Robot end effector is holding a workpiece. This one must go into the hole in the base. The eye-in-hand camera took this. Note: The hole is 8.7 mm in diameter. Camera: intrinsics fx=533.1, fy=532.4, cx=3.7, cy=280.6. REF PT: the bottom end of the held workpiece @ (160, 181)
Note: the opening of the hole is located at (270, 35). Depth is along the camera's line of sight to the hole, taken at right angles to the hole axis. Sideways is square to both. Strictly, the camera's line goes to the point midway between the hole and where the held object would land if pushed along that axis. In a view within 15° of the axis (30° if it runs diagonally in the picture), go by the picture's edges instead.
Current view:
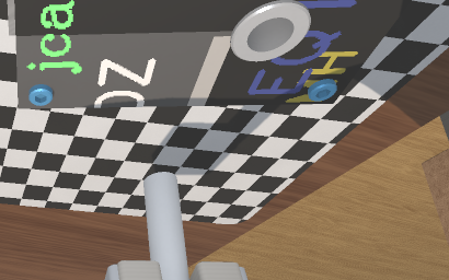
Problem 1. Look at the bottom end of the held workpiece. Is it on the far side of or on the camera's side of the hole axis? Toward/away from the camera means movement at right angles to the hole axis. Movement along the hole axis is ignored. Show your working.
Tip at (160, 181), hole at (270, 35)
Gap along the axis ≈ 11.0 mm
Pushed straight in, it lands at (156, 146)
Its miss has a component of 77.4 px away from the camera
Scale that way ≈ 2.75 px/mm
Offset = 77.4 / 2.75 = 28.1 mm
Final answer: Far side

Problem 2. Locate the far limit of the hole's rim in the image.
(270, 50)

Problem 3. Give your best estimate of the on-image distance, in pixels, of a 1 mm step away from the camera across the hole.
3.6

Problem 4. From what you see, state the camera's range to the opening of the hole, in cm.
13.2 cm

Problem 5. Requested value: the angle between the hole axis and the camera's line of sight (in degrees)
47

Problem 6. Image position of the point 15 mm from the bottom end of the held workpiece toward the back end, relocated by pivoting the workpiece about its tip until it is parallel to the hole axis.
(165, 232)

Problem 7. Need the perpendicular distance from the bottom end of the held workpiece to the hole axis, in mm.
39.5
